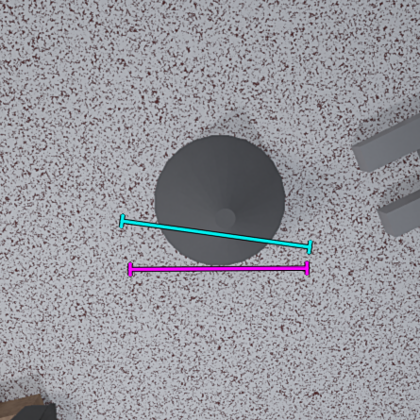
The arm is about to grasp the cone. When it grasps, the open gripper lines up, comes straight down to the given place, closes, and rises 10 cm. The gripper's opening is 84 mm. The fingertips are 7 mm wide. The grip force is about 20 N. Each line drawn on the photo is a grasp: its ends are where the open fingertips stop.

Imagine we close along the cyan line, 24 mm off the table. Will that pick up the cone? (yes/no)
no
